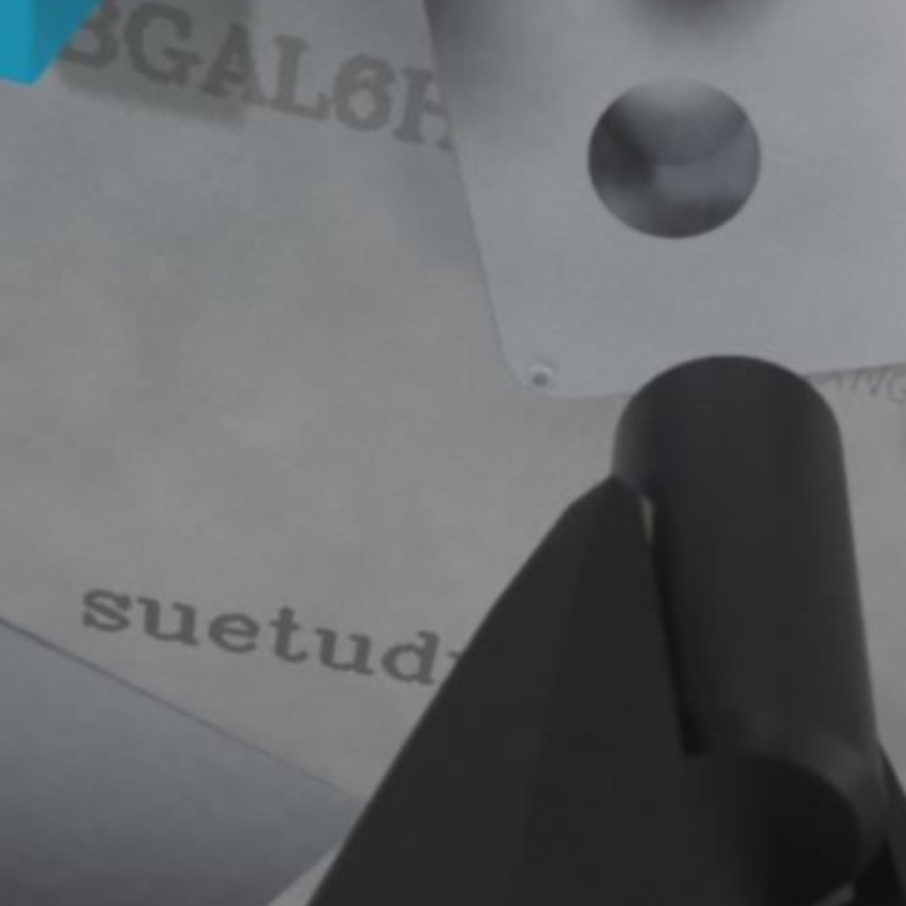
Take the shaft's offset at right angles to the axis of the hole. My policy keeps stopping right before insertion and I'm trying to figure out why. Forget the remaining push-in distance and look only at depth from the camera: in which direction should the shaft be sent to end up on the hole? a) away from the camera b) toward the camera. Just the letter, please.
a

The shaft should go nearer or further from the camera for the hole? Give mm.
Further, 2.2 mm.

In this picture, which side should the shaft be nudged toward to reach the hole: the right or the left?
It should be nudged toward the left.

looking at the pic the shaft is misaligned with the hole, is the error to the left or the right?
to the right

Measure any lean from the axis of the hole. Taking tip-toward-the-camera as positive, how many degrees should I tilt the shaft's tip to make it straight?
3 degrees

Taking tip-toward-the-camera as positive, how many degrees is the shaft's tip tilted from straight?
-3 degrees

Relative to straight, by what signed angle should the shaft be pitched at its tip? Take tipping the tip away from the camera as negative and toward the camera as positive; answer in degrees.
+3°

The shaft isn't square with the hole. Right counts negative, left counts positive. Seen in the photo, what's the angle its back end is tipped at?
2°
